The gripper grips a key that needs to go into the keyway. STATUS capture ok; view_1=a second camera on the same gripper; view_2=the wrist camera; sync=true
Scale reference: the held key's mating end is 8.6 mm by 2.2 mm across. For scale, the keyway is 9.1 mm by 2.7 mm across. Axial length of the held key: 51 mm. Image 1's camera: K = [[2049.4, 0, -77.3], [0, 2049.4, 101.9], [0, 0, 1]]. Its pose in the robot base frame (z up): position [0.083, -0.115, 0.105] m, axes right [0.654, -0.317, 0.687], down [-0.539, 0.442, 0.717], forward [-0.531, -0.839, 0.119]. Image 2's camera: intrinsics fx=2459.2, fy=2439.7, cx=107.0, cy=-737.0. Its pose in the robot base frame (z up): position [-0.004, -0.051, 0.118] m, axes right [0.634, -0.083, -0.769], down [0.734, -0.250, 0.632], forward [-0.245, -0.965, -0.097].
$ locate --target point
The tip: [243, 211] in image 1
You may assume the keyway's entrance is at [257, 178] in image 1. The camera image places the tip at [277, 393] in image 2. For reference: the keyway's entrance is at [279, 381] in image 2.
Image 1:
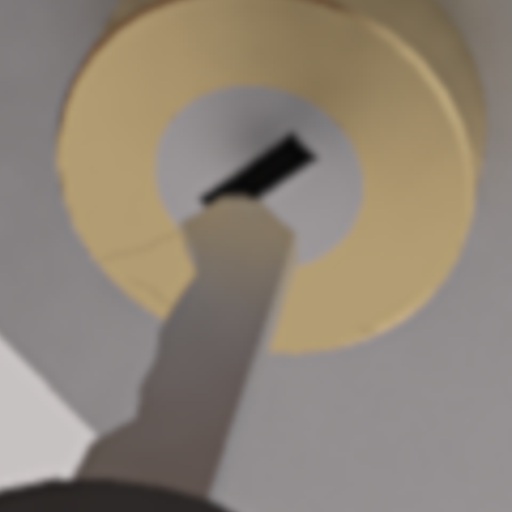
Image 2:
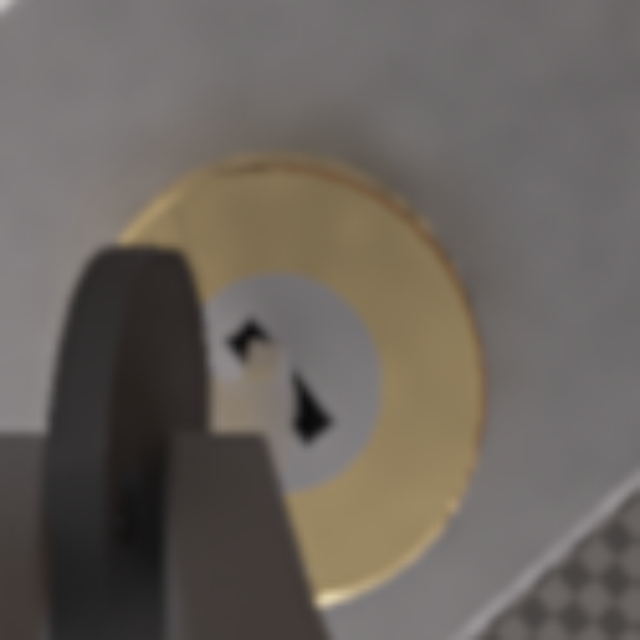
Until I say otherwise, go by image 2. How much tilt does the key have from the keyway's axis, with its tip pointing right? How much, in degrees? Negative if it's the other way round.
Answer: 11
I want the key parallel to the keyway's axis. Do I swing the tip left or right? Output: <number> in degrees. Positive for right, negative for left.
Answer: -11
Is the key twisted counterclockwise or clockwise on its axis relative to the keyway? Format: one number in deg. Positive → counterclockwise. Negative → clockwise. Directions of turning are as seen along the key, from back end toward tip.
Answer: -40
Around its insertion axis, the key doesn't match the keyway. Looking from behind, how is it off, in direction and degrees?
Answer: Clockwise by 40°
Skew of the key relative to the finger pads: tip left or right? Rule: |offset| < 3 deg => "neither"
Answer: Right
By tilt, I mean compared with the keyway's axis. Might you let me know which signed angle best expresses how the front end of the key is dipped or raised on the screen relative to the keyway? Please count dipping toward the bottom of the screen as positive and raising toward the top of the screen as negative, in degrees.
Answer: +3°
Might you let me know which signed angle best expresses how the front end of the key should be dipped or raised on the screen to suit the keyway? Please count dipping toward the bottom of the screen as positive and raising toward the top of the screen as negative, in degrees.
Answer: -3°
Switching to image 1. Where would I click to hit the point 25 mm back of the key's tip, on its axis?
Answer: [146, 481]
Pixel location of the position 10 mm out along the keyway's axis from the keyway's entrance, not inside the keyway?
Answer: [229, 250]
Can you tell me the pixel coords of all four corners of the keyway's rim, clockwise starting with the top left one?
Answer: [196, 198], [292, 130], [319, 158], [222, 225]
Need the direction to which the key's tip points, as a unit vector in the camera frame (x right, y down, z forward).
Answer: [0.34, -0.60, 0.72]
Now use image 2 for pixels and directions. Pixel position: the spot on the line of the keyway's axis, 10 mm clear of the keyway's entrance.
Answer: [277, 410]
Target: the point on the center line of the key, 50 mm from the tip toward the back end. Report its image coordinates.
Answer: [77, 517]
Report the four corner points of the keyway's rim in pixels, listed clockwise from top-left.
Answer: [223, 341], [252, 315], [336, 422], [306, 448]
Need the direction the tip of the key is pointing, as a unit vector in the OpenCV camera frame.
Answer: [0.27, 0.30, 0.92]
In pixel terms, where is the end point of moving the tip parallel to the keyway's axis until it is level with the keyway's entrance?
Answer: [278, 380]
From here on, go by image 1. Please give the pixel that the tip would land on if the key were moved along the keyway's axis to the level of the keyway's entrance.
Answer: [256, 179]
